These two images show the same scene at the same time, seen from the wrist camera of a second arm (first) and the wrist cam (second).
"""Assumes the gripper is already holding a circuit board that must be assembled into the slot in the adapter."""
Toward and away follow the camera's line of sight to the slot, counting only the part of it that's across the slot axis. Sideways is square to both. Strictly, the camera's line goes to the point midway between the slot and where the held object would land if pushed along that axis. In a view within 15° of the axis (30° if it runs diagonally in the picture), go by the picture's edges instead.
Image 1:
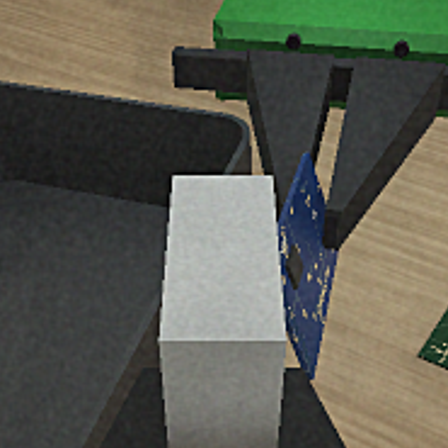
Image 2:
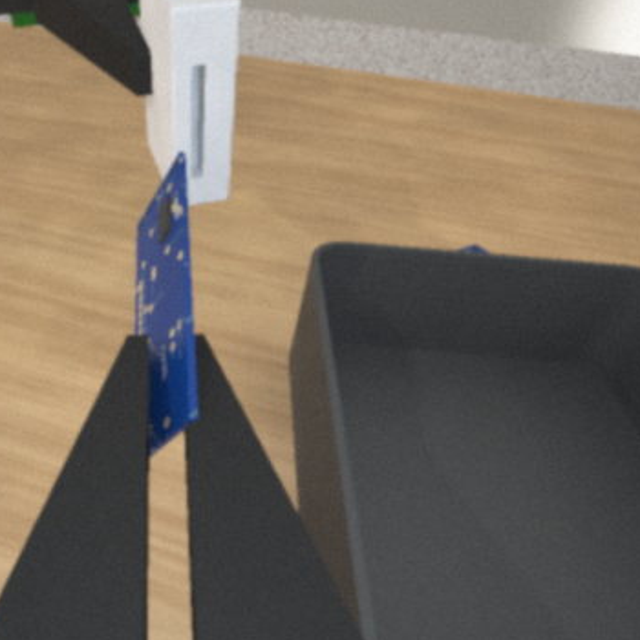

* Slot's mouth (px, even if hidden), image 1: (231, 302)
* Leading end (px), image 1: (288, 327)
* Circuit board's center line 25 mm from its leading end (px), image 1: (303, 270)
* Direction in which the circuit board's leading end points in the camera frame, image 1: [-0.21, 0.57, -0.79]
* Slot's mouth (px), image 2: (197, 125)
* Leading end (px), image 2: (159, 191)
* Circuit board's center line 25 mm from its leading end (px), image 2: (160, 269)
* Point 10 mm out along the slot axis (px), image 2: (208, 145)
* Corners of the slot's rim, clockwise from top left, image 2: (191, 65), (205, 64), (203, 177), (191, 179)
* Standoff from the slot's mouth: 7 mm
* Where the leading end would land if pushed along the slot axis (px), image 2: (154, 177)
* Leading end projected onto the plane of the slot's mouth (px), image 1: (290, 350)
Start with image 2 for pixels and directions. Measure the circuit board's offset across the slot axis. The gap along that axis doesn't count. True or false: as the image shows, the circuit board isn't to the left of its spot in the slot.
False
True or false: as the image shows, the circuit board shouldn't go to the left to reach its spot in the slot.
True
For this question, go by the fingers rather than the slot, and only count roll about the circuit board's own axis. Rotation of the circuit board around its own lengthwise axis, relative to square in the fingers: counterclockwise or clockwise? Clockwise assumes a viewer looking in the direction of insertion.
Clockwise
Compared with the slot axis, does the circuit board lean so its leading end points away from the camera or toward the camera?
Toward
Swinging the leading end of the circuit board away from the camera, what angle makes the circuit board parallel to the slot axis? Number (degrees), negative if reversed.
6
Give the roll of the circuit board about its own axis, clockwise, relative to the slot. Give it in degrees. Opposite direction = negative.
24
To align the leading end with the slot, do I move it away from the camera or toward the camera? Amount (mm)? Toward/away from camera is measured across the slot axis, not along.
7 mm toward
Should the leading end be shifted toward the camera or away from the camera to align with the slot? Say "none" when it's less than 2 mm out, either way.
Toward
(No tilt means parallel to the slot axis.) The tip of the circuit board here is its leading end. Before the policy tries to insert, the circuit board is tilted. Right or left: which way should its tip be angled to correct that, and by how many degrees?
Left, 15 degrees
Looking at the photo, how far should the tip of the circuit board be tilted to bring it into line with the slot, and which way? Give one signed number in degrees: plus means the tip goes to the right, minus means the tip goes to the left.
-15°
